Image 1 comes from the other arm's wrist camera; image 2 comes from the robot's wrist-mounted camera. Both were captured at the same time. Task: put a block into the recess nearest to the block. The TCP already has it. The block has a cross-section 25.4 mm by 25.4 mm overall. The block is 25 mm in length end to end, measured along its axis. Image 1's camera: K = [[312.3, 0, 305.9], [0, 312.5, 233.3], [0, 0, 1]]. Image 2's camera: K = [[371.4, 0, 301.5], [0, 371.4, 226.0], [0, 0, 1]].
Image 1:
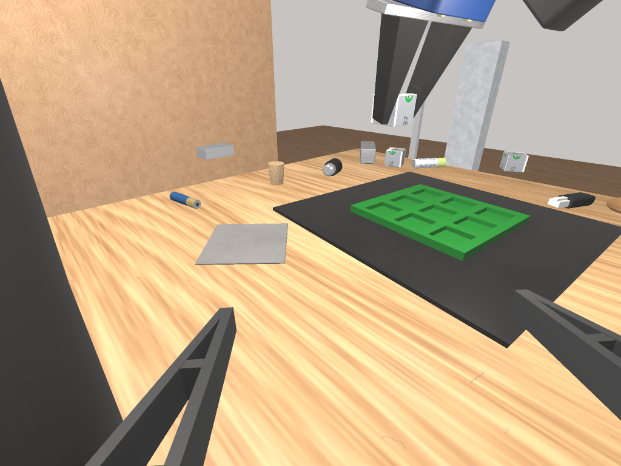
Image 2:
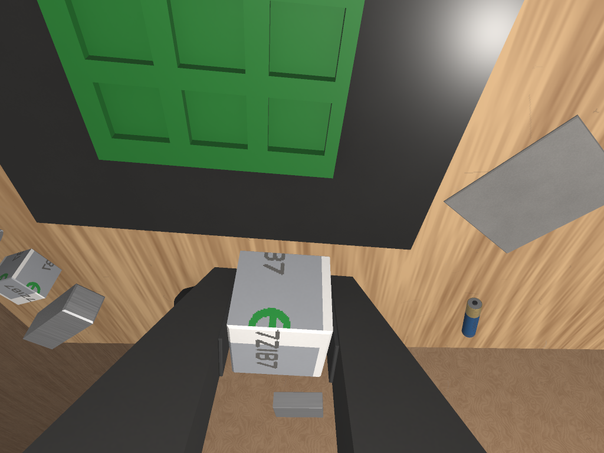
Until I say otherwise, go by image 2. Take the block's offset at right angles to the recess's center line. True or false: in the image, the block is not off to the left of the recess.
False
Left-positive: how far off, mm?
1.5 mm
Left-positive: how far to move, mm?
-1.5 mm
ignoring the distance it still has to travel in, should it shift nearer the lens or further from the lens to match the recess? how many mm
nearer the lens, 4.0 mm
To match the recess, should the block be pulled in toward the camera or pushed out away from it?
Pulled in
